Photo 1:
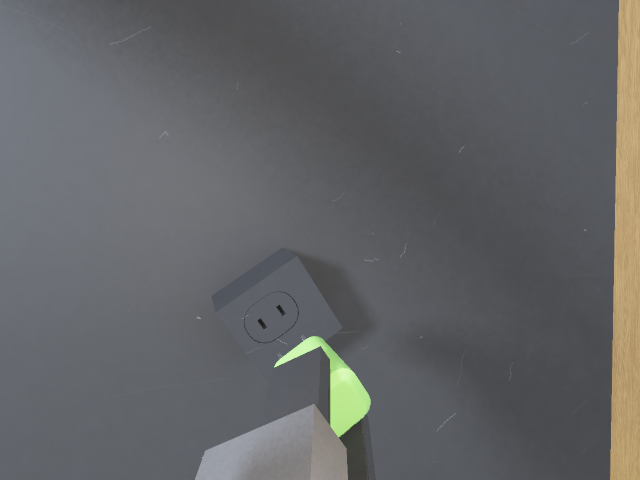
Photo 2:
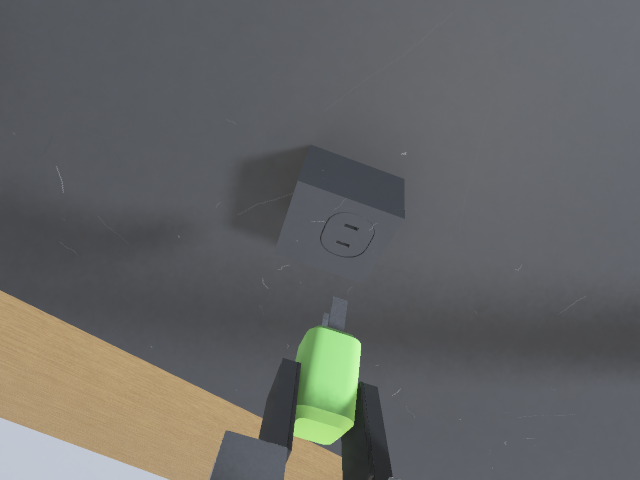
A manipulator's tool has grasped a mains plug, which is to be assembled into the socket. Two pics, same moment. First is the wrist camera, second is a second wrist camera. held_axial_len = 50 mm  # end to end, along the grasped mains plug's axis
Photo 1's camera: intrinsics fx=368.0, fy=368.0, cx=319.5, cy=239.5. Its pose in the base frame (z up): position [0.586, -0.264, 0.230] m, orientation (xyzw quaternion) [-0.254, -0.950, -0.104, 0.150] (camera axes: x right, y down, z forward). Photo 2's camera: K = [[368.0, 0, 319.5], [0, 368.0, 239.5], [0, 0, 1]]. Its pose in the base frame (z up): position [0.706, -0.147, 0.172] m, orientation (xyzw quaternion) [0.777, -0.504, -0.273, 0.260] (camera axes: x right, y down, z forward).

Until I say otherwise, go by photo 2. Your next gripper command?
It's lined up and straight, so guide it straight in.
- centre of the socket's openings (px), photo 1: [272, 317]
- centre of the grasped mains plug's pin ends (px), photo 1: [293, 349]
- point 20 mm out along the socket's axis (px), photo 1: [280, 329]
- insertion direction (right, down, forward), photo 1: [-0.34, -0.12, 0.93]
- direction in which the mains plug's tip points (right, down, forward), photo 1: [-0.34, -0.12, 0.93]
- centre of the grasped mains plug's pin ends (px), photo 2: [335, 307]
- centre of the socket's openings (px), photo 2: [346, 236]
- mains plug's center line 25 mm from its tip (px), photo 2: [326, 360]
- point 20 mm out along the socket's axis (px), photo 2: [341, 264]
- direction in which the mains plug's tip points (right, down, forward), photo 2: [0.16, -0.68, 0.72]
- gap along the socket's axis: 44.9 mm
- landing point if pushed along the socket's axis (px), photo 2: [346, 236]
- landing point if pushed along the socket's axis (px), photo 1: [271, 317]
